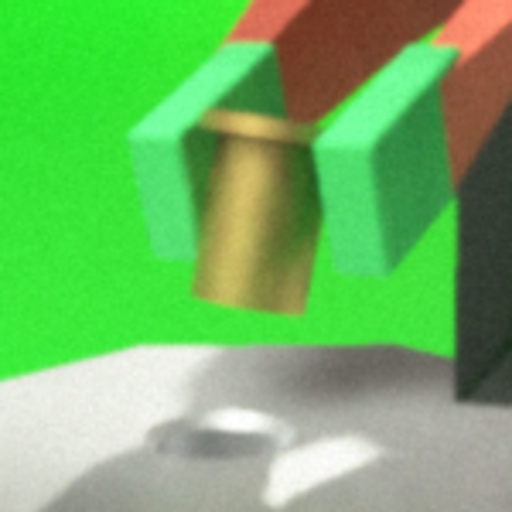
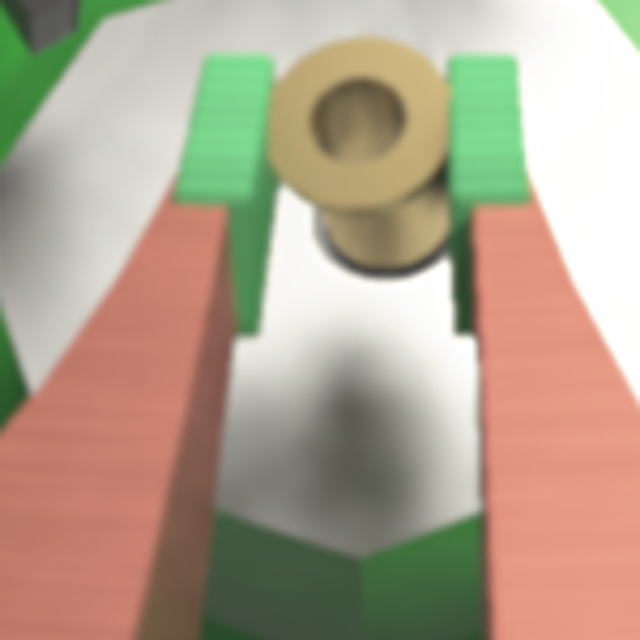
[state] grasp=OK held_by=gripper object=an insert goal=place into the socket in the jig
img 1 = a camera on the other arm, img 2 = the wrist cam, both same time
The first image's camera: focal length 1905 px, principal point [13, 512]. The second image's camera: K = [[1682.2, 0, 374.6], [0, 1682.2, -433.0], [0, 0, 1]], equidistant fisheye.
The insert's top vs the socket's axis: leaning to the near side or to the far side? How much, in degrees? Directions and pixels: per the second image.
near side, 13 degrees
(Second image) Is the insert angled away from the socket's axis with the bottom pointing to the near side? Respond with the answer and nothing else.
no
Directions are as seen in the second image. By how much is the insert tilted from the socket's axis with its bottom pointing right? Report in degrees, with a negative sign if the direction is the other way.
7
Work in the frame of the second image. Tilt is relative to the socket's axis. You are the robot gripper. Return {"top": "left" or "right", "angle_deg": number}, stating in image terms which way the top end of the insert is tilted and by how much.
{"top": "left", "angle_deg": 7}
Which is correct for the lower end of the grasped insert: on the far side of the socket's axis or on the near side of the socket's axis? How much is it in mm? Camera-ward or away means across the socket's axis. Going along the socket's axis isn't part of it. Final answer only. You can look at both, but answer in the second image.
near side, 8 mm
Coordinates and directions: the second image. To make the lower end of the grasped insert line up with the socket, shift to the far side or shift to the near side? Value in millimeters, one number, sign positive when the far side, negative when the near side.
8
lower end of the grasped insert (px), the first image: [247, 303]
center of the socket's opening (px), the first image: [218, 434]
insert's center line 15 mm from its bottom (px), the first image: [273, 163]
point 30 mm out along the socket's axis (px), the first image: [209, 152]
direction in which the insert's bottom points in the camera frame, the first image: [-0.16, 0.96, 0.22]
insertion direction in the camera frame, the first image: [0.07, 0.94, 0.34]
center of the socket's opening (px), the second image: [387, 221]
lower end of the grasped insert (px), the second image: [388, 208]
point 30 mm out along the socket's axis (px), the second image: [380, 28]
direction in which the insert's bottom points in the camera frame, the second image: [0.14, 0.71, 0.69]
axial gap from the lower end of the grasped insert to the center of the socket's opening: 12 mm
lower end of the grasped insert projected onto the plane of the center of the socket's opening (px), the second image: [391, 280]
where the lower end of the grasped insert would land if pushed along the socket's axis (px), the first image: [250, 414]
